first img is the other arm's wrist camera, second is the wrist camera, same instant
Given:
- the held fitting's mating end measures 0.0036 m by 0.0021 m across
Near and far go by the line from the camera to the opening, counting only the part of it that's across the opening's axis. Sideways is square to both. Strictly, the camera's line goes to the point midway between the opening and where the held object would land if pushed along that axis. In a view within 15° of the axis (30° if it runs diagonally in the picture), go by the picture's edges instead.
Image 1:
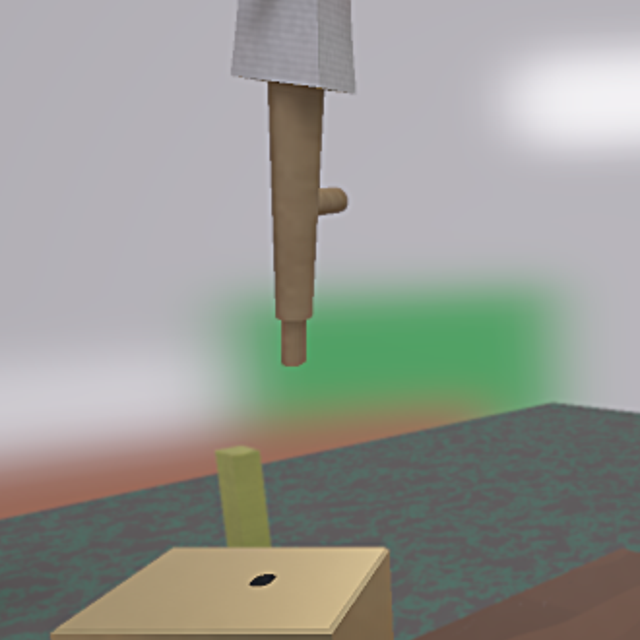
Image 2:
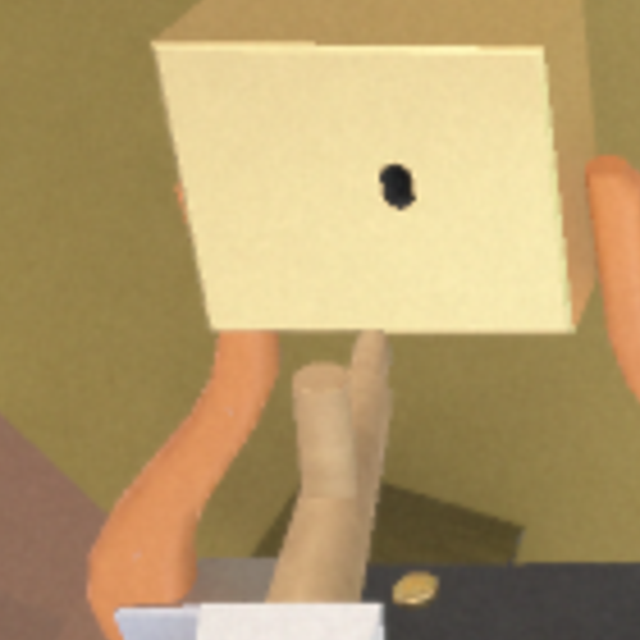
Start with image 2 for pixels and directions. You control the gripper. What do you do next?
Swing the held fitting's back end 7 deg left and 8 deg up in the image, pivoting on its tip. Turn it 6 deg counterclockwise, as seen from its back end. Move the held fitting 5.9 mm left and 0.7 mm up in the image. Then guide it straight in.
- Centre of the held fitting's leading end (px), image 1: (293, 362)
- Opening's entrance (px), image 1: (262, 580)
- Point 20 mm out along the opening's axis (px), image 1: (250, 423)
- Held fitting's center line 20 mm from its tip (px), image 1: (295, 187)
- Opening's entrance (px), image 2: (397, 186)
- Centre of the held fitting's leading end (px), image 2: (374, 349)
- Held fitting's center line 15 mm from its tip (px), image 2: (341, 489)
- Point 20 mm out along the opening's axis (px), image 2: (320, 295)
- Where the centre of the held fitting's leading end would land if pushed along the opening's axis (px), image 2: (471, 192)
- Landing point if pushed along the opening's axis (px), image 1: (308, 581)
